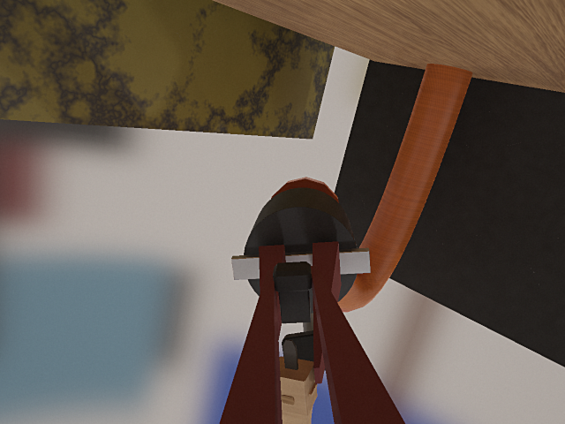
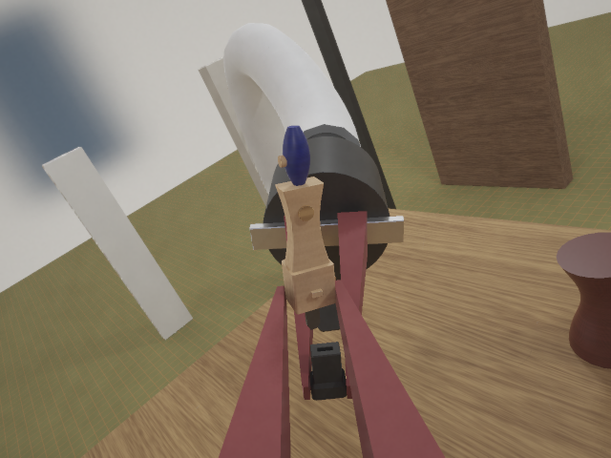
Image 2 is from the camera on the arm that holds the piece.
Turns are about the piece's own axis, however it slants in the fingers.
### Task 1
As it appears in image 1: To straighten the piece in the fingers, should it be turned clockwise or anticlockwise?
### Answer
Anticlockwise
